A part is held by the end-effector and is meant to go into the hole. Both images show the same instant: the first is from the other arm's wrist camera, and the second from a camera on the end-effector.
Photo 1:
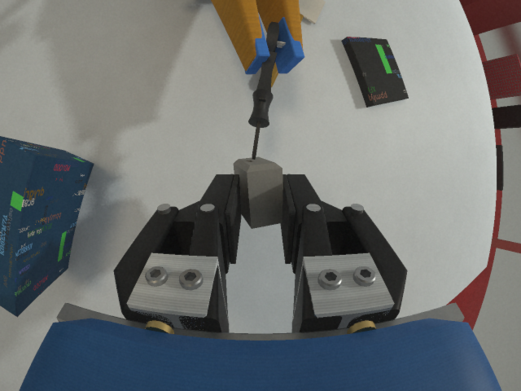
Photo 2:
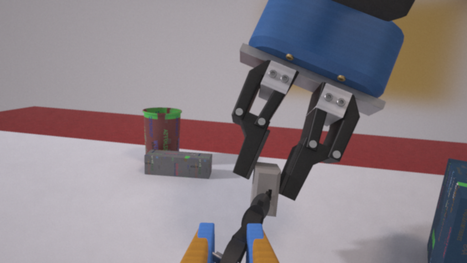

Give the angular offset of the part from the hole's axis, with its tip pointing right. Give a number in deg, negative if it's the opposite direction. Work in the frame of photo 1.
-12.2

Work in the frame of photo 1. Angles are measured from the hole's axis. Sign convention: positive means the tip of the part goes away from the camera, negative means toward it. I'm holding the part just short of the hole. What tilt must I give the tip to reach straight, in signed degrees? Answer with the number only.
14.4

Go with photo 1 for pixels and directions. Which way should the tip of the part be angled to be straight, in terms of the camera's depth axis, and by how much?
Away from the camera, 14.4°

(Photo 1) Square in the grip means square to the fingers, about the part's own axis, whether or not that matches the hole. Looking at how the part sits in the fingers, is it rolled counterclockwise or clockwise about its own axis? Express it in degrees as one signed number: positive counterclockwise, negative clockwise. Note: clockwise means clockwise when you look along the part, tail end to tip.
-18.6

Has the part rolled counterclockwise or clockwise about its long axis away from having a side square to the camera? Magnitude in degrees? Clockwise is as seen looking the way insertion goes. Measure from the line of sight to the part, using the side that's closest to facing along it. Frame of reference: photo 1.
Unclear from this view: somewhere between 22.0° clockwise and 12.0° counterclockwise. A closer look or another angle would help.
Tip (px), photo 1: (253, 158)
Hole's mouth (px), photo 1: (249, 161)
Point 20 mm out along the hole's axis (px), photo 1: (246, 116)
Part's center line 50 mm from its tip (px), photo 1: (268, 62)
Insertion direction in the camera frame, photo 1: [0.06, 0.96, 0.29]
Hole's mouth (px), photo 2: (269, 195)
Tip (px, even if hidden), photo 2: (266, 195)
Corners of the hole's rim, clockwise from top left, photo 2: (268, 189), (272, 189), (270, 200), (267, 200)
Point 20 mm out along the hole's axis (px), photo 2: (272, 205)
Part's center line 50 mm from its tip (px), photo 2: (239, 244)
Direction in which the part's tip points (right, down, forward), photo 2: [0.33, -0.20, 0.92]
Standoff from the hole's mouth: 0.8 mm
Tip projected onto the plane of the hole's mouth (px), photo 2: (266, 194)
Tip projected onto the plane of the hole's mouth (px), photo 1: (253, 160)

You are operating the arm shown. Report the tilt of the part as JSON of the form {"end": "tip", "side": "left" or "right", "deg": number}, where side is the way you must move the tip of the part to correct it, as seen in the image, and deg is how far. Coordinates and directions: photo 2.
{"end": "tip", "side": "left", "deg": 18.3}

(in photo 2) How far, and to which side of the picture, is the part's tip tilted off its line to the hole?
18.3° to the right
